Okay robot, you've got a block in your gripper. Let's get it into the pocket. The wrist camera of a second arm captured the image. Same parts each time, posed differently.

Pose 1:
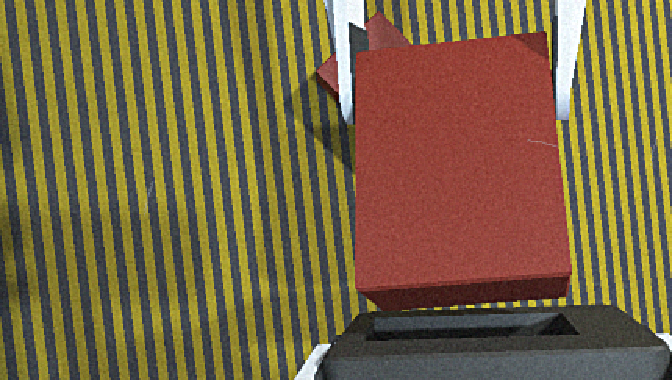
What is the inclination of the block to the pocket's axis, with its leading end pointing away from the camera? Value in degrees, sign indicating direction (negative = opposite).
-22
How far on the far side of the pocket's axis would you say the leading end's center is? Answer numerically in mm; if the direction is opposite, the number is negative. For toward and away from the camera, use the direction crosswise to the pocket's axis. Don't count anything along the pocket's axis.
-3
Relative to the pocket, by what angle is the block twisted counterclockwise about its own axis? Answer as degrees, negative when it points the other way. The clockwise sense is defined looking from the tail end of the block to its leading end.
-6
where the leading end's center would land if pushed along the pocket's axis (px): (469, 328)

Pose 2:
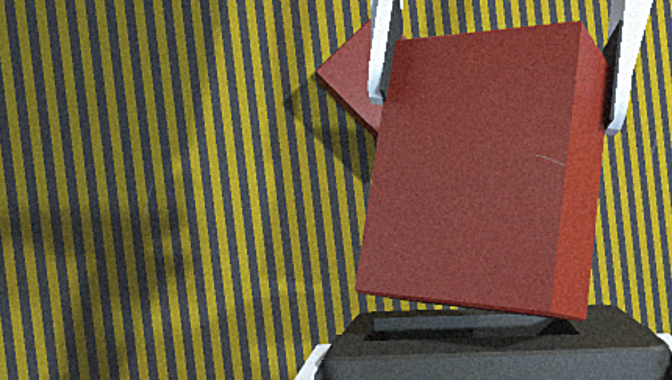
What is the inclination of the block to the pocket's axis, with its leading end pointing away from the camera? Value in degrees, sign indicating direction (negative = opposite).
-12
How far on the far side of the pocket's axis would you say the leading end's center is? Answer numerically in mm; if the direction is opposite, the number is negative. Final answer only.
-8
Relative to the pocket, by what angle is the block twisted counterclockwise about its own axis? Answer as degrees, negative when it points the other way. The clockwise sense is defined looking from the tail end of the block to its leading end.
-28
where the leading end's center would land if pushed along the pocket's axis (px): (470, 331)

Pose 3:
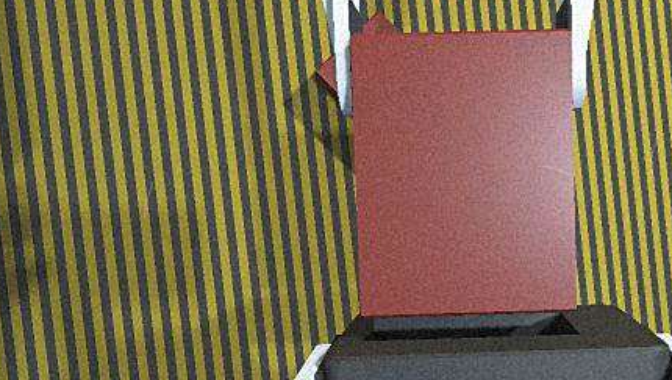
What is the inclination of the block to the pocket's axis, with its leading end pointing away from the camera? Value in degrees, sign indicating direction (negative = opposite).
0
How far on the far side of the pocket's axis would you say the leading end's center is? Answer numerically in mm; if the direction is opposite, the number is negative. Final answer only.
0
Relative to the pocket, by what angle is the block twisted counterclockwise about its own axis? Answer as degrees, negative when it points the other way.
0
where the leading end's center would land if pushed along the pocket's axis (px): (468, 325)

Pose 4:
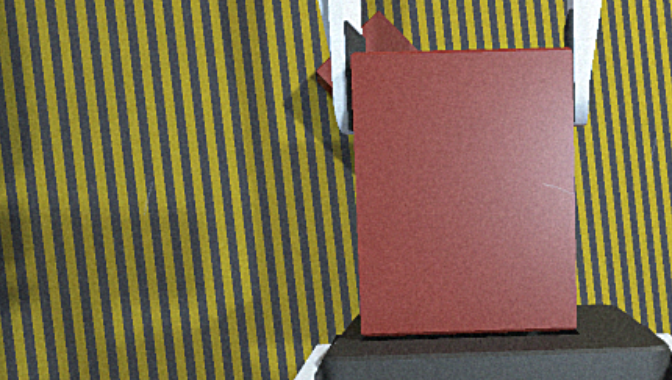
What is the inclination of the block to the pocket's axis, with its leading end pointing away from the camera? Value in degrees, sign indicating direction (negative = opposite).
0
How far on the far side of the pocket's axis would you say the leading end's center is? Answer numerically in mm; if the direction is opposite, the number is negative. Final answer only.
0
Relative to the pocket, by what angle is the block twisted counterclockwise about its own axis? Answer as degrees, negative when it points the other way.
0
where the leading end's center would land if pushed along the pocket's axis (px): (468, 325)

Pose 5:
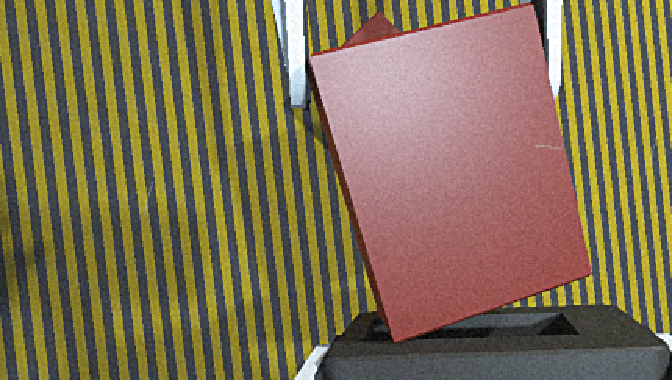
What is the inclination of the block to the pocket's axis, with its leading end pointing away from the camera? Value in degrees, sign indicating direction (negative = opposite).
9
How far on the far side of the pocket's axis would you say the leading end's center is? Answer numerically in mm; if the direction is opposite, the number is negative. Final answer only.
0
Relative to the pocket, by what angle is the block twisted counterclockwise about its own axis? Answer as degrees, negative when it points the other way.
14
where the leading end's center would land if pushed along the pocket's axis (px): (482, 325)

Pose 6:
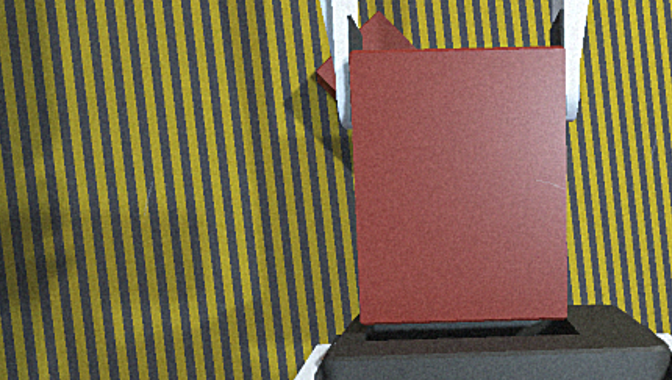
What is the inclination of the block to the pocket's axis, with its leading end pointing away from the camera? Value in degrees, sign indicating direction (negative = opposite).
3
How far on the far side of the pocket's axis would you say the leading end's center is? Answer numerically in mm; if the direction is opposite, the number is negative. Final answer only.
7
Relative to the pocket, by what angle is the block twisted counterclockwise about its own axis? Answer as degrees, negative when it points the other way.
0
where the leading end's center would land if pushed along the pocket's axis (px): (464, 320)

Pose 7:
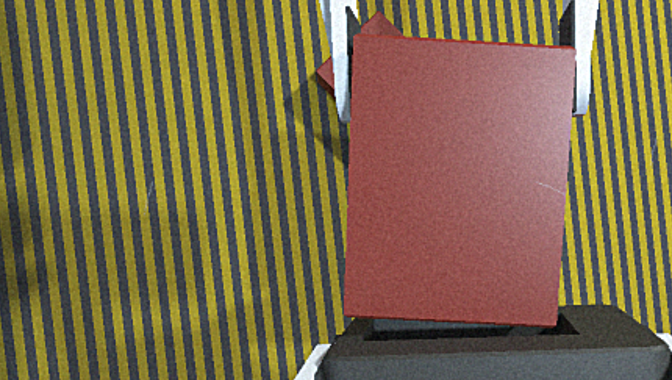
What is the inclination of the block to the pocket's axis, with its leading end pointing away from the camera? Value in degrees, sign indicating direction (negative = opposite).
3
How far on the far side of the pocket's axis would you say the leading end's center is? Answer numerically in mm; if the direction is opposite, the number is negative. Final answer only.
2
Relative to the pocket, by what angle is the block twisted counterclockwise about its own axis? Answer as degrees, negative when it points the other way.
0
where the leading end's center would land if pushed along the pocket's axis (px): (451, 324)

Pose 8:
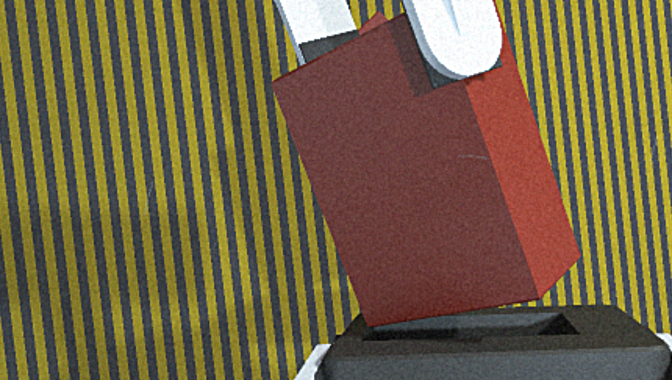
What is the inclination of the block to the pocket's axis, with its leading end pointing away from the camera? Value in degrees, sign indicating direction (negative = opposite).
6
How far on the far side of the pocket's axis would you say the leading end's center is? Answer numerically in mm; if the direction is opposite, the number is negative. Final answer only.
-2
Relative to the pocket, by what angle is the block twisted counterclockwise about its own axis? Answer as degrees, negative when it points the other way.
-33
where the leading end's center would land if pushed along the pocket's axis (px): (473, 327)
